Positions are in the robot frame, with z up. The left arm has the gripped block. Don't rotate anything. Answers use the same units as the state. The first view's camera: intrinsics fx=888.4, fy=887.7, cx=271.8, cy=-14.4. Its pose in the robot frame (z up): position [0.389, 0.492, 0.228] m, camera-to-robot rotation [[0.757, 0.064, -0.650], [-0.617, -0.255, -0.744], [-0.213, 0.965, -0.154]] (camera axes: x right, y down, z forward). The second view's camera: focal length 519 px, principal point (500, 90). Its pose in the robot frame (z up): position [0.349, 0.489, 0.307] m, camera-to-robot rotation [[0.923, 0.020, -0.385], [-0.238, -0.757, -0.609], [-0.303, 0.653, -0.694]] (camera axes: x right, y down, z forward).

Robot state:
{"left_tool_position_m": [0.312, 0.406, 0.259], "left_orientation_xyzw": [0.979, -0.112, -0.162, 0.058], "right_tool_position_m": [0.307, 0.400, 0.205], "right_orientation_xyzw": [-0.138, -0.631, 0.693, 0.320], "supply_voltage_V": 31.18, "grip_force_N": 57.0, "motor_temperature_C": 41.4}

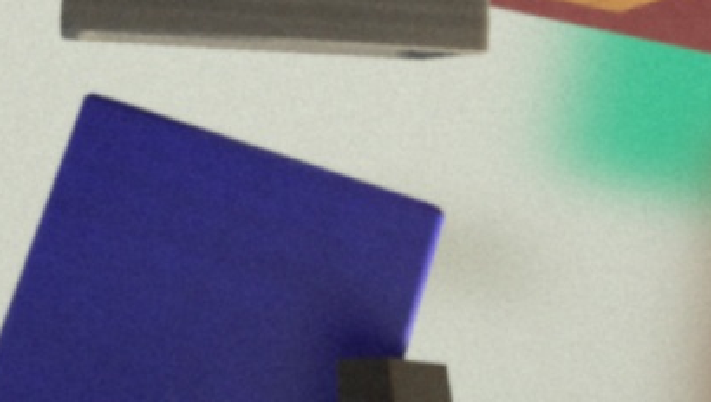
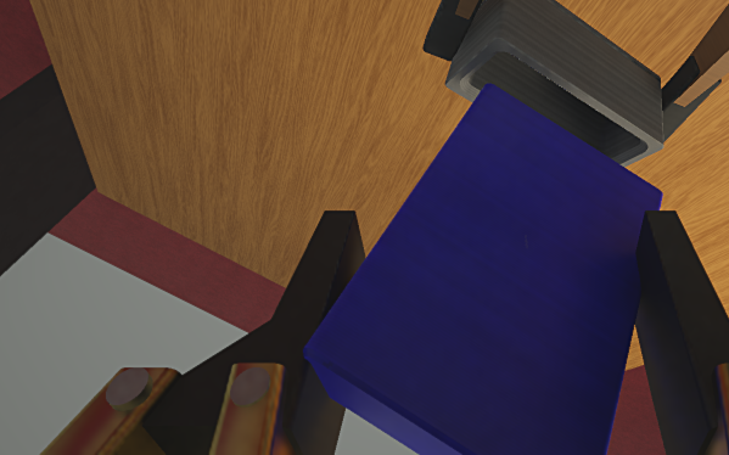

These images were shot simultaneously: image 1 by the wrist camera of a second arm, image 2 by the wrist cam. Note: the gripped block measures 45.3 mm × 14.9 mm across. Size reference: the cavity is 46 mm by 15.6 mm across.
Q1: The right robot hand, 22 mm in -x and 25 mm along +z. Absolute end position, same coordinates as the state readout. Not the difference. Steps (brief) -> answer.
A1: Now at [0.307, 0.400, 0.205]
Move by [-0.022, 0.000, 0.025]
x: 0.307 - 0.022 = 0.285
y: 0.400 + 0.000 = 0.400
z: 0.205 + 0.025 = 0.230
So: [0.285, 0.400, 0.230]

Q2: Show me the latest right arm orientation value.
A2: [-0.138, -0.631, 0.693, 0.320]
